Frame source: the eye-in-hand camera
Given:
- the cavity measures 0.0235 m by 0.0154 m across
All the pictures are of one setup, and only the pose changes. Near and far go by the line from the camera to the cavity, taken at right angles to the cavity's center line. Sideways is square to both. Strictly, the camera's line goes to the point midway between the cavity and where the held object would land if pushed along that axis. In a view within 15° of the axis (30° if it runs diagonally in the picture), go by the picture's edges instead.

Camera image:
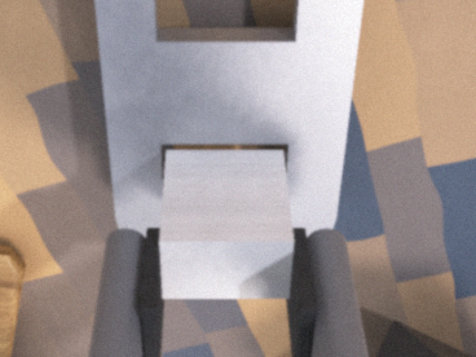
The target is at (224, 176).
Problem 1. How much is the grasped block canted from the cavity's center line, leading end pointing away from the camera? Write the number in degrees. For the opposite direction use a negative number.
0

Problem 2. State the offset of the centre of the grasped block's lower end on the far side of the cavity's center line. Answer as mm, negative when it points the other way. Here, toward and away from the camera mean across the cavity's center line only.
0.0

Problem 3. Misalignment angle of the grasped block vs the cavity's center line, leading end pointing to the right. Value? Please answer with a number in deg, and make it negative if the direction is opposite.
0

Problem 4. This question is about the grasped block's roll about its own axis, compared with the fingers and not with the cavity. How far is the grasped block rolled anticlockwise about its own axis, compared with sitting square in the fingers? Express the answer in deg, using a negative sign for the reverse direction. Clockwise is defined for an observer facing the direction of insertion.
0

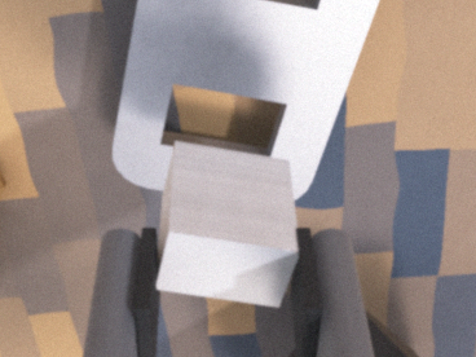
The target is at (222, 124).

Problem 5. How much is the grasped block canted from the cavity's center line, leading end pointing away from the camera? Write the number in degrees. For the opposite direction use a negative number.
0

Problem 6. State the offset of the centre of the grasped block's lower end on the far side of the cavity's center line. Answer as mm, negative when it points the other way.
0.4

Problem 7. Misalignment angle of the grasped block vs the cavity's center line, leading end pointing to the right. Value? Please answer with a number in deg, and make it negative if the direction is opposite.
0

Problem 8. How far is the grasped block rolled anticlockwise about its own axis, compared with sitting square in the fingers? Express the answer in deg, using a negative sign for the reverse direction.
-12

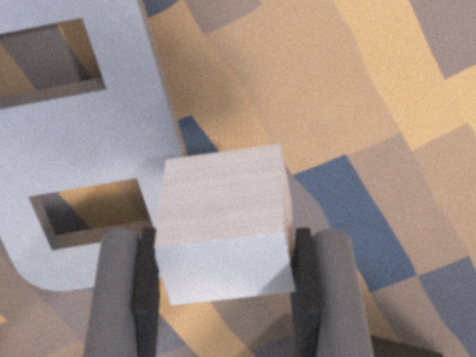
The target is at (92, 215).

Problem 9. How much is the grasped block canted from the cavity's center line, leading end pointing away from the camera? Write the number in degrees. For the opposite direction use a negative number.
-1

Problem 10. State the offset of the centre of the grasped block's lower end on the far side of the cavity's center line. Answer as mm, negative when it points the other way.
-20.1

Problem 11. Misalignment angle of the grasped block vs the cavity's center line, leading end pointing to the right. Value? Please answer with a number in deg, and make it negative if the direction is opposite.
2

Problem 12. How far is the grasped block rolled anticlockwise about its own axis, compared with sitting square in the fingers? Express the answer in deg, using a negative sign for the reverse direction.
12

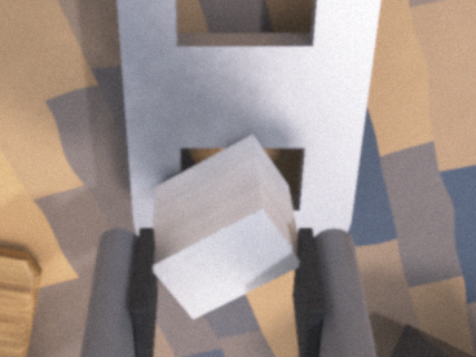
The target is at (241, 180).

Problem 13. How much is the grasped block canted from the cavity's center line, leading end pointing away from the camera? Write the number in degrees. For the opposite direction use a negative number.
6

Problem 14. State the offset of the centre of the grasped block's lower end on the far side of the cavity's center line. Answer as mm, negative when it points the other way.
0.0

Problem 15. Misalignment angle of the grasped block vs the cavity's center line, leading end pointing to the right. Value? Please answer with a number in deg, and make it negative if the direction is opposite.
-1

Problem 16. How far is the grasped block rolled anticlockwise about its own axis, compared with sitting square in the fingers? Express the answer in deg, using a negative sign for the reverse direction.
32

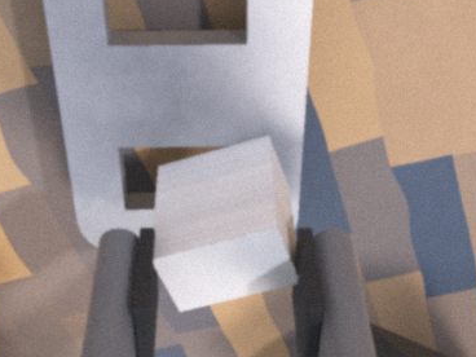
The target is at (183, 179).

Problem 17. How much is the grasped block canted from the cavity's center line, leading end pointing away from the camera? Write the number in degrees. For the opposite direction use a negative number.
0

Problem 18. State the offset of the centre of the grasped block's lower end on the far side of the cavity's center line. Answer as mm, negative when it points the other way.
-0.7

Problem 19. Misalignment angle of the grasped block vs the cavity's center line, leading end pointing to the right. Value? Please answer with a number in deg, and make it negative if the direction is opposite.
0

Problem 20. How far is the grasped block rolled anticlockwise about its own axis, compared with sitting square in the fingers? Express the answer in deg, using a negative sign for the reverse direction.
20

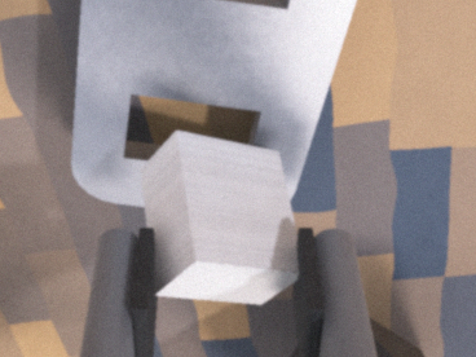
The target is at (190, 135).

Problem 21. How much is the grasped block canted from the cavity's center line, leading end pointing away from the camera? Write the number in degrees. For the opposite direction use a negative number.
-17

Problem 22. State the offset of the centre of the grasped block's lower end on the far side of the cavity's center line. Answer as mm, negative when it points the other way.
2.1

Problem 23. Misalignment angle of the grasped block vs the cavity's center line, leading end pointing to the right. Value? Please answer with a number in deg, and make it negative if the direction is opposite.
-10

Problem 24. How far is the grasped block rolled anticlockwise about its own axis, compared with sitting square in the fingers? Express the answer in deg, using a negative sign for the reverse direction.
-31

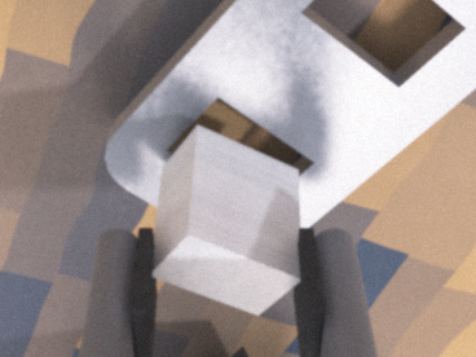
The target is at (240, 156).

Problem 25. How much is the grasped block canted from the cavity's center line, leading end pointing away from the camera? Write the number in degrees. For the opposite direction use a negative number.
-9

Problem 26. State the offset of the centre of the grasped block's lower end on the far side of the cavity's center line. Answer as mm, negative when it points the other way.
1.2

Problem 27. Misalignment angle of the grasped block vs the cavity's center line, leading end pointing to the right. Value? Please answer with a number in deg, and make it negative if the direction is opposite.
3

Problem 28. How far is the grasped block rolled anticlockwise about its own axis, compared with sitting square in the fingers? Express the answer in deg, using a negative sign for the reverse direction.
-30

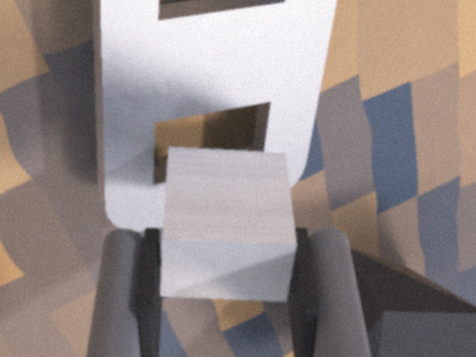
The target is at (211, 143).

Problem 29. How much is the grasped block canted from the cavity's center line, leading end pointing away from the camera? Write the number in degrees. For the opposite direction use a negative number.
13

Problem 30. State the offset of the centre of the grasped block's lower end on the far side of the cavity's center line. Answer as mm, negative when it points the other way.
2.5

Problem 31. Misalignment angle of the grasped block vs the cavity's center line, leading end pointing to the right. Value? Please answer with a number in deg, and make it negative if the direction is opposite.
18

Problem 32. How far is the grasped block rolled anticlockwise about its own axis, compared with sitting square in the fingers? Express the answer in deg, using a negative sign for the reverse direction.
-4
